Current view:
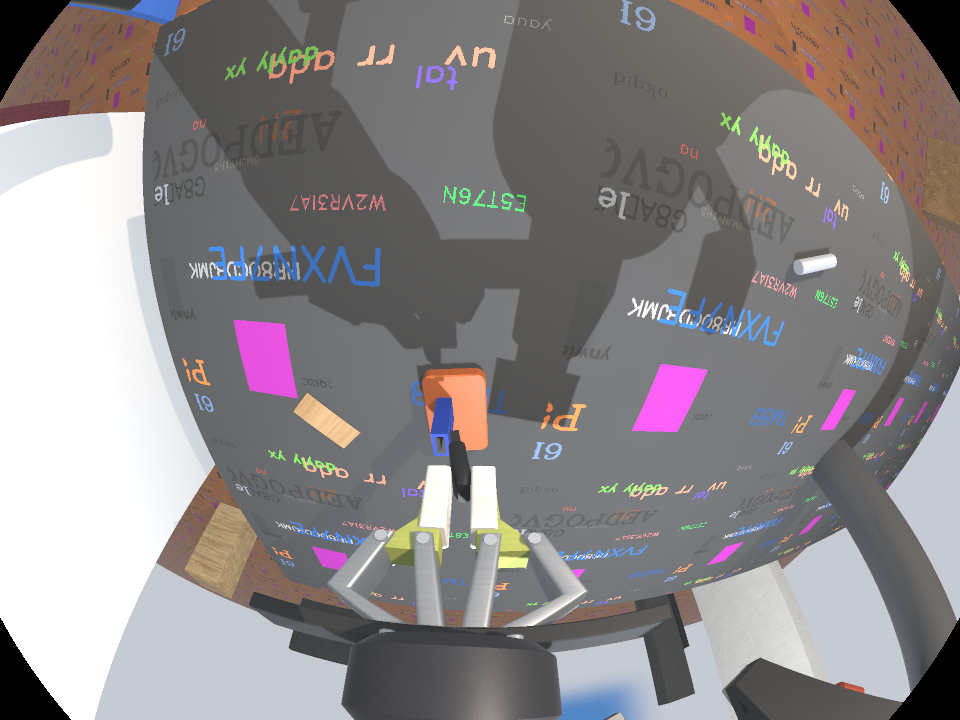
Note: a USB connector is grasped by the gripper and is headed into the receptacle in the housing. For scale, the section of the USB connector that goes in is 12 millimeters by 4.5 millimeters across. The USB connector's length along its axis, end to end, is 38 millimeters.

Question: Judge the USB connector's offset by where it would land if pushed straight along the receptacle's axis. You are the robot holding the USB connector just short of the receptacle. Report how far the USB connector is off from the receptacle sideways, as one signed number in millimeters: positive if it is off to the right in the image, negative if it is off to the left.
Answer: +6.9 mm
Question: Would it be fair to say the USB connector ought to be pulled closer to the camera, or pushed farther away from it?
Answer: pushed
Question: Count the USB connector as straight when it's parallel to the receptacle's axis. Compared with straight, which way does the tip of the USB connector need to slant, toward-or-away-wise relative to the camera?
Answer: Toward the camera
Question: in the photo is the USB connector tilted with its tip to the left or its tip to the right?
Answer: left
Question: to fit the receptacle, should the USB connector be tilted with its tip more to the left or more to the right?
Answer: right
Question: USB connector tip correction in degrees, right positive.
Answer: 8
